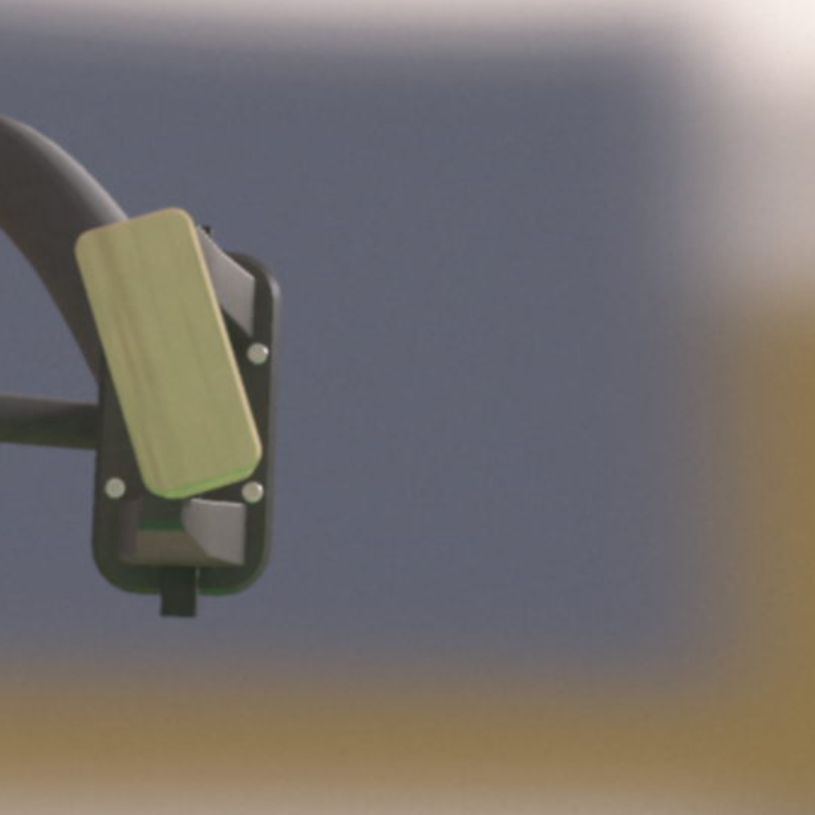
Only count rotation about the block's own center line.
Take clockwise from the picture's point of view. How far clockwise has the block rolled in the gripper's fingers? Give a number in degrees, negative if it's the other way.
-18.9

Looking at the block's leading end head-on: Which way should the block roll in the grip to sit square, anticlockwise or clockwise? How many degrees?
18.9° clockwise

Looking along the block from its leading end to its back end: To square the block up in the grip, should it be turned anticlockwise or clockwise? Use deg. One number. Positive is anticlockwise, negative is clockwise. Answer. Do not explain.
-18.9

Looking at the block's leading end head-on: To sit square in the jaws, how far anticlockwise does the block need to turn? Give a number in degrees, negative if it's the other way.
-18.9
